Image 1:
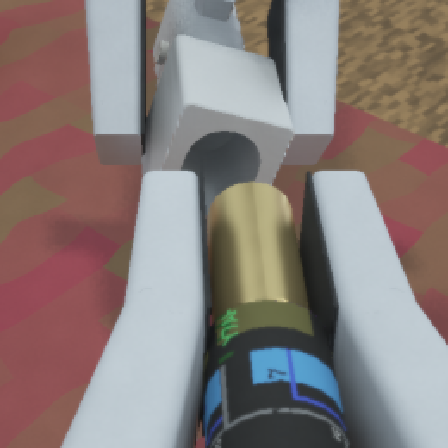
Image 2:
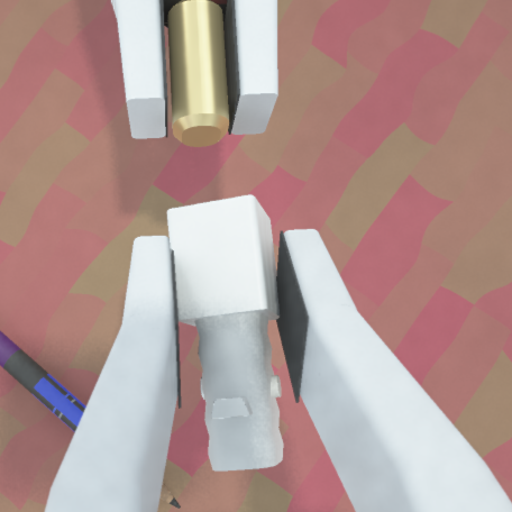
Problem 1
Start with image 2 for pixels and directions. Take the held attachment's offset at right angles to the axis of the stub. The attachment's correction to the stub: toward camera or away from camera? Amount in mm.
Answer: Toward camera, 3.3 mm.
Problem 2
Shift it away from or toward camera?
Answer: Toward
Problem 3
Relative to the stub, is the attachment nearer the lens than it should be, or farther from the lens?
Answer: Farther
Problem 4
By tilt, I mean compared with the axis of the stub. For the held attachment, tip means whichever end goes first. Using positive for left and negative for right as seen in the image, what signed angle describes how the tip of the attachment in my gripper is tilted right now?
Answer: 2.9°
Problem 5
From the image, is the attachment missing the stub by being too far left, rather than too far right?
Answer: No
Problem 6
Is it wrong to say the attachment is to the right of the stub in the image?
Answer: No
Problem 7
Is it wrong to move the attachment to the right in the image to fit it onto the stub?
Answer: Yes
